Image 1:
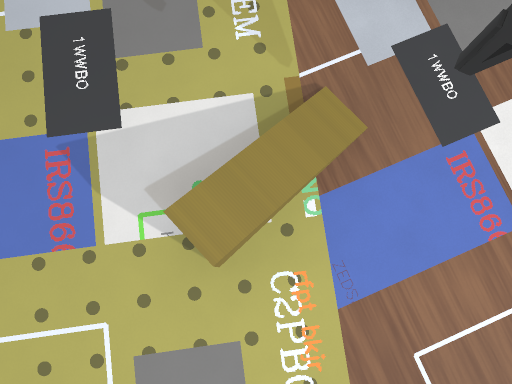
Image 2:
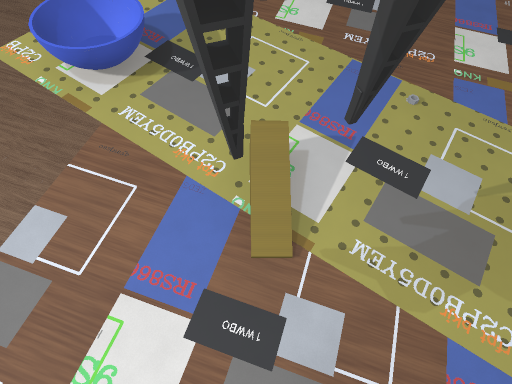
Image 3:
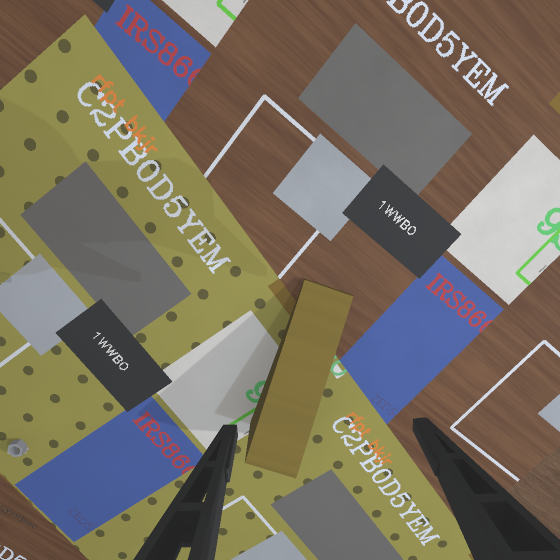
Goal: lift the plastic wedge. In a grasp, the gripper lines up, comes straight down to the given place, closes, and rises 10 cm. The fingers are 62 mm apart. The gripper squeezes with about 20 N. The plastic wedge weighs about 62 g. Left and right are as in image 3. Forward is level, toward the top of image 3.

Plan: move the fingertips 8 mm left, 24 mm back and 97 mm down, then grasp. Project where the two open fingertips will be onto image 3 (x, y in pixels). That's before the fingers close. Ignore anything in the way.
[243, 364] and [346, 360]

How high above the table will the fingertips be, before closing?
11 mm

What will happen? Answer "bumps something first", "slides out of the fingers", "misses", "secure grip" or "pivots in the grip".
secure grip
